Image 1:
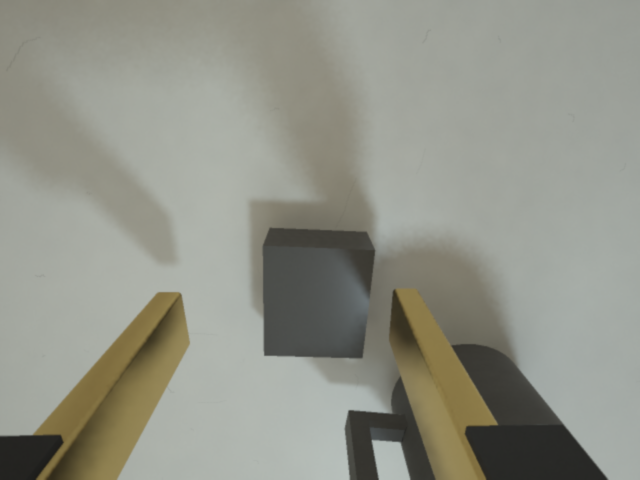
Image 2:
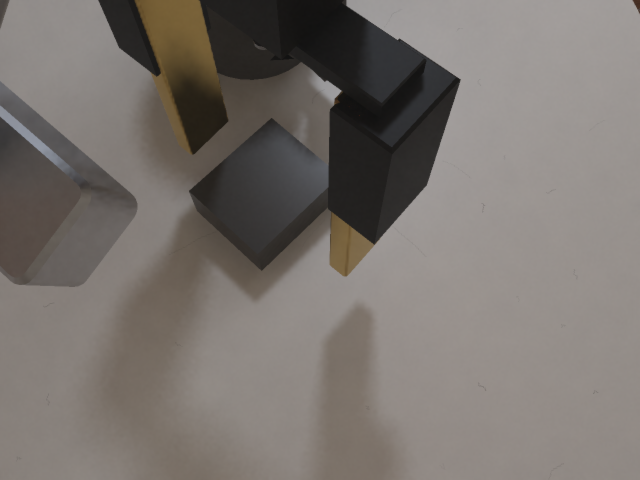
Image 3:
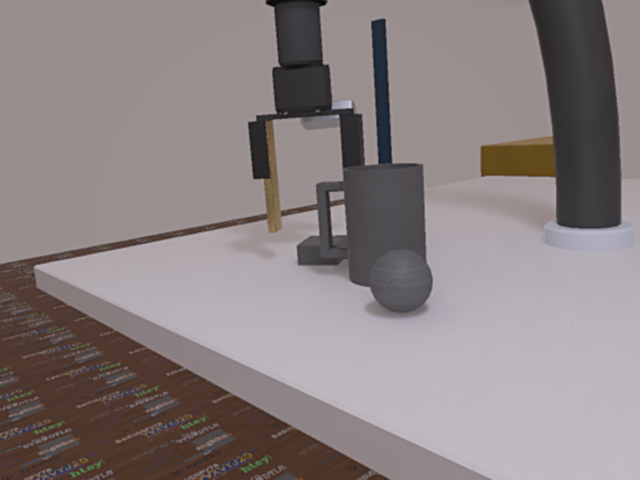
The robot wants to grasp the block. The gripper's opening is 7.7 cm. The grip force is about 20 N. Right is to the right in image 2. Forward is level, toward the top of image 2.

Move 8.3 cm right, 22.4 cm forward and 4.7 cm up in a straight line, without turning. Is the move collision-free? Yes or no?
No
